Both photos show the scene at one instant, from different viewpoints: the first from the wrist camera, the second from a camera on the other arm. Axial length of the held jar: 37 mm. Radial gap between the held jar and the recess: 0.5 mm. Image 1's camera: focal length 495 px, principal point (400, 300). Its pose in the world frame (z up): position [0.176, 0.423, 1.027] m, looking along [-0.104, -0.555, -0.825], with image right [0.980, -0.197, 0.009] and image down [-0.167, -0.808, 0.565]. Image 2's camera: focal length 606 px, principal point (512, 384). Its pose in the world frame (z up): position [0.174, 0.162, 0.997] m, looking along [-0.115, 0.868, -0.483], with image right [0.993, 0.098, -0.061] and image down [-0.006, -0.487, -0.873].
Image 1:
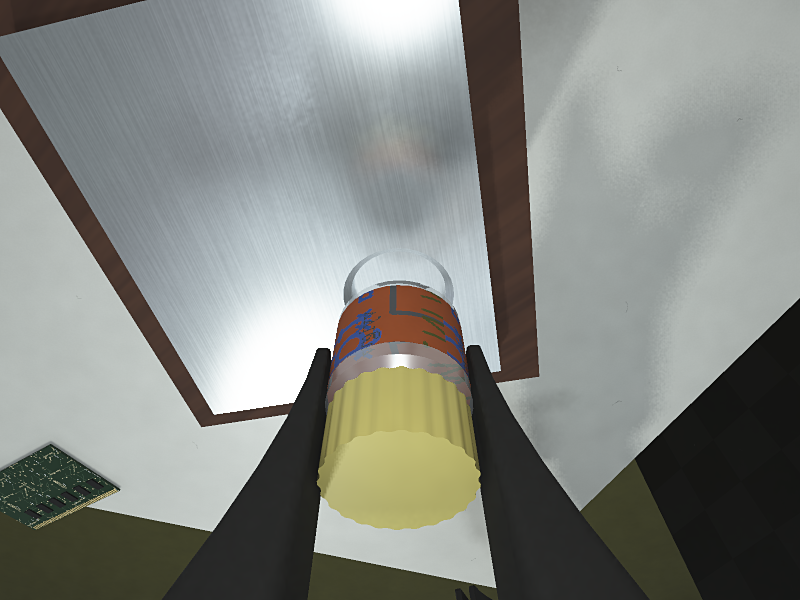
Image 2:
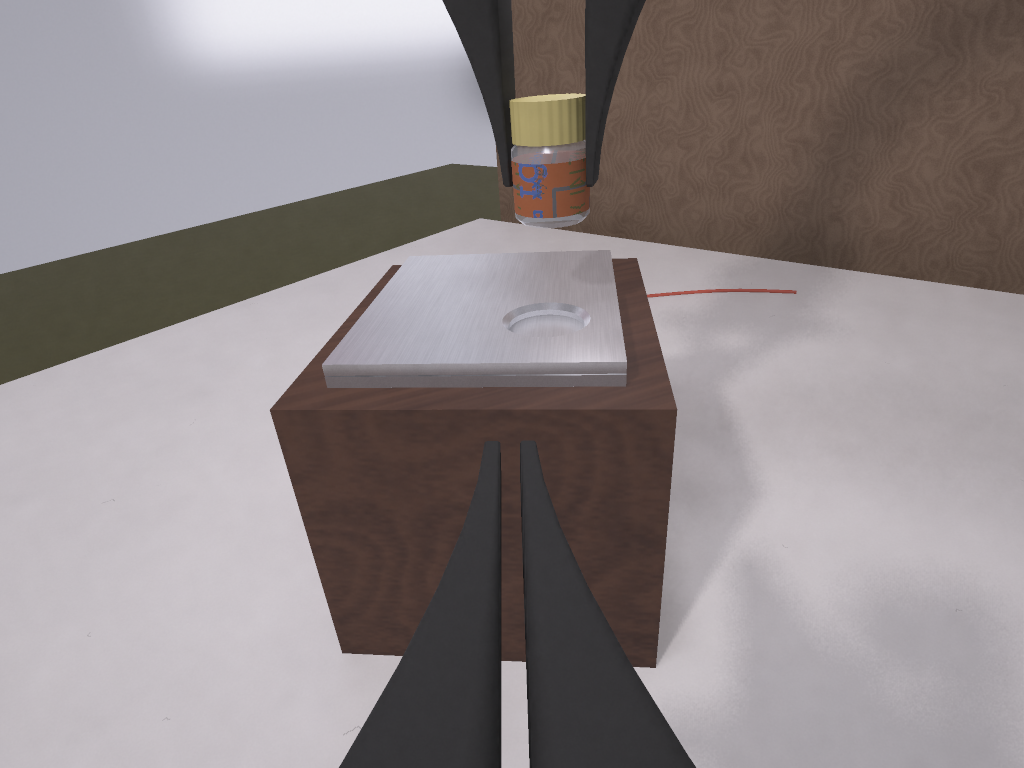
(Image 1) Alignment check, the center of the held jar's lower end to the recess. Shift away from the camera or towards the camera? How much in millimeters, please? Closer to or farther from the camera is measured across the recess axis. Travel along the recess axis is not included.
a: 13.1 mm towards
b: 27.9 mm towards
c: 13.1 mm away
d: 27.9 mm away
c
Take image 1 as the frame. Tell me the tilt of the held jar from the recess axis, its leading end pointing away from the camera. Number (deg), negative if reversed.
-1
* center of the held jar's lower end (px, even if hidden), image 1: (399, 325)
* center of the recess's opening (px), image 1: (398, 297)
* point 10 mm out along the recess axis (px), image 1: (398, 319)
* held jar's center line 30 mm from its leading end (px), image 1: (399, 446)
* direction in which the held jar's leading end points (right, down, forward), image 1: [0.00, -0.57, 0.82]
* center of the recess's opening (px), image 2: (546, 318)
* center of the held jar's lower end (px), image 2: (552, 219)
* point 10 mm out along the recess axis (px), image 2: (545, 290)
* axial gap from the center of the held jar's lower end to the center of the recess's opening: 29.8 mm
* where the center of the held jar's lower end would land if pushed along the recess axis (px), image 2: (555, 304)
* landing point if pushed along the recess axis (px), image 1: (398, 254)
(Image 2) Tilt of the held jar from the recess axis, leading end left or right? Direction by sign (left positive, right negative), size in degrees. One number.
-1
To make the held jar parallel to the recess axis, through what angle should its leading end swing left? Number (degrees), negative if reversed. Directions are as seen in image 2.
1
